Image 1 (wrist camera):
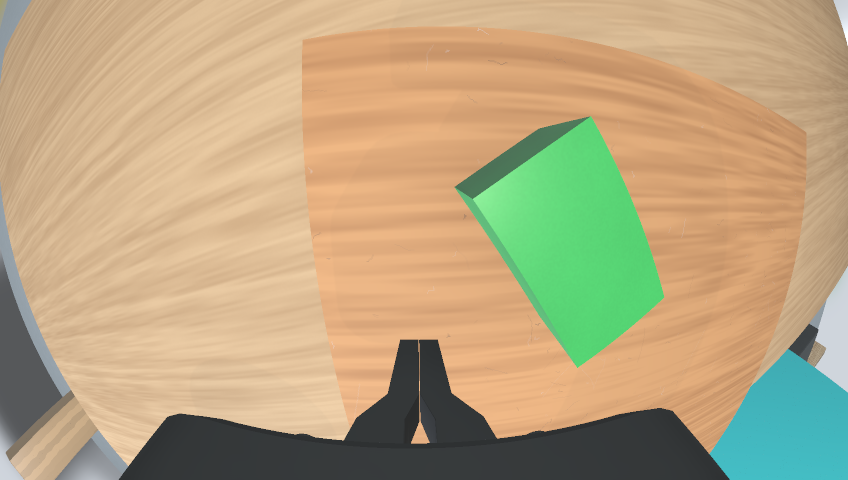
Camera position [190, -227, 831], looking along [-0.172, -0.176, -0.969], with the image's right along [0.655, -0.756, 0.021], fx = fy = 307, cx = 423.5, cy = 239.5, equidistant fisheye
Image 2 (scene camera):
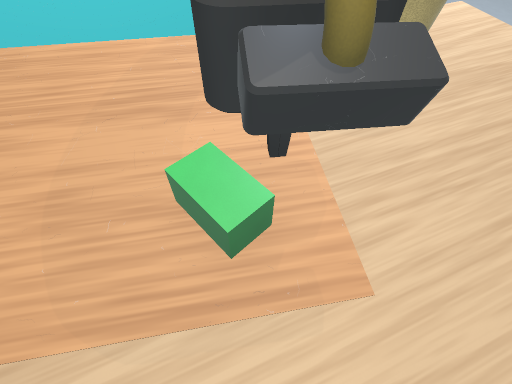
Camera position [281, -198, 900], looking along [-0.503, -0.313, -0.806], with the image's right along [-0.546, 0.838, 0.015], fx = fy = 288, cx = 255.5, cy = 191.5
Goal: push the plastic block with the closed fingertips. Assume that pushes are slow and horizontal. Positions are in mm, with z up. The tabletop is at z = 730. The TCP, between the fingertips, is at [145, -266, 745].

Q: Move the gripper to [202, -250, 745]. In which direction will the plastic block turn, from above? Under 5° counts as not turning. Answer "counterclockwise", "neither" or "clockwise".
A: clockwise
